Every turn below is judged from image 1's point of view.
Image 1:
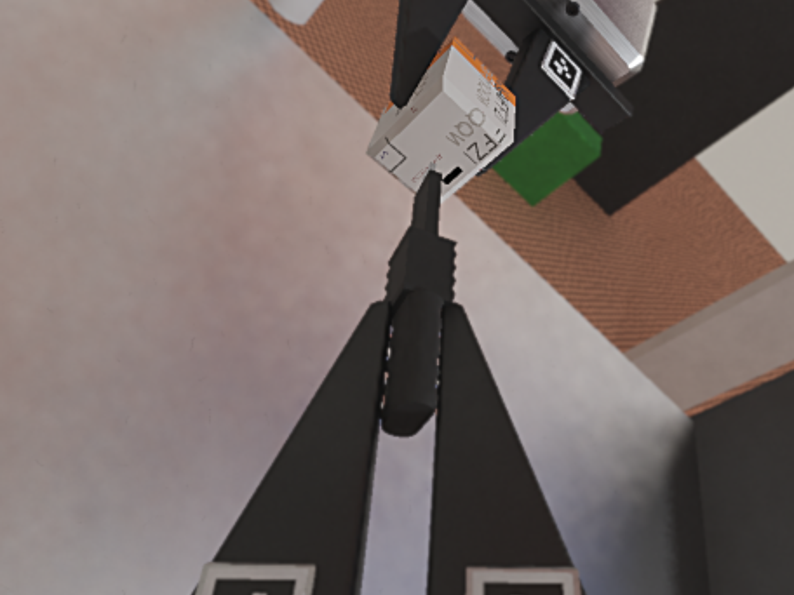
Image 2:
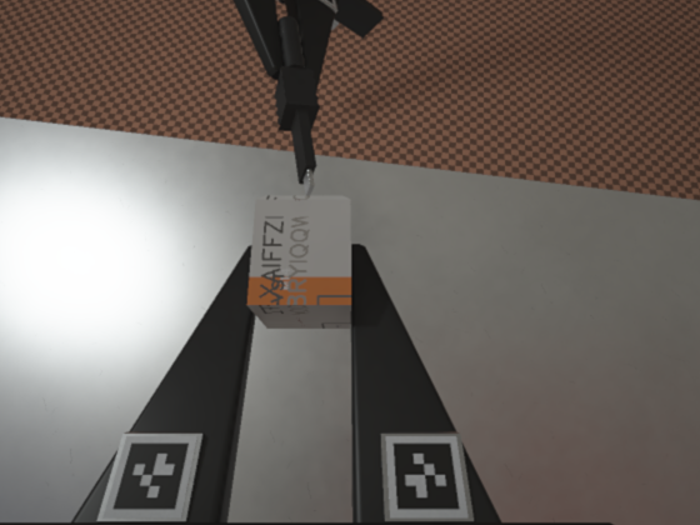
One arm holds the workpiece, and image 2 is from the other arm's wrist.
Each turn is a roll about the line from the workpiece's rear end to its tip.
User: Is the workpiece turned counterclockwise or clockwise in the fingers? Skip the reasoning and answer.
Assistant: Clockwise
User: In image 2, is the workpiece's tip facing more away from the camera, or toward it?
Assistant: Toward
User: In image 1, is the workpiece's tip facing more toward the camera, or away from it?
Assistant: Away
